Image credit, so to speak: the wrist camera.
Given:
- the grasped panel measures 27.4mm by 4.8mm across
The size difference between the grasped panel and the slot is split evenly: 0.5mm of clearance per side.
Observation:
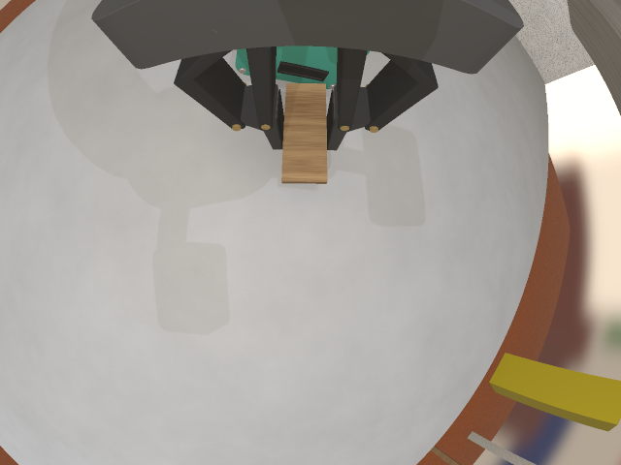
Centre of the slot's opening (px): [302, 72]
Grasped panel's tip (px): [306, 85]
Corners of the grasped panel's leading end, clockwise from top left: [286, 83], [325, 83], [325, 87], [286, 87]
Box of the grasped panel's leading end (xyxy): [286, 83, 325, 87]
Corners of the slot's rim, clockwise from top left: [283, 66], [324, 74], [321, 79], [281, 71]
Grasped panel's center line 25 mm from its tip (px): [305, 113]
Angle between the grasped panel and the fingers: 90.0 deg
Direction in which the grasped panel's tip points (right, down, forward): [0.01, -1.00, 0.05]
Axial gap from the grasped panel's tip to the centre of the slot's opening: 2 mm
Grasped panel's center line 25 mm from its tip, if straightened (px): [305, 113]
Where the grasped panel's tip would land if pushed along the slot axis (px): [306, 82]

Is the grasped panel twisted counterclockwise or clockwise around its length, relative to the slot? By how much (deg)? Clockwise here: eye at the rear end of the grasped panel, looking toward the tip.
17.3 deg counterclockwise

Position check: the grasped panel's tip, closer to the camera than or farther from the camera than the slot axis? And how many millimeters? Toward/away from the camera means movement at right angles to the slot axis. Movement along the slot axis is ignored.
11 mm farther

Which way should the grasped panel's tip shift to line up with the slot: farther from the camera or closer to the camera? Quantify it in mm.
11 mm closer
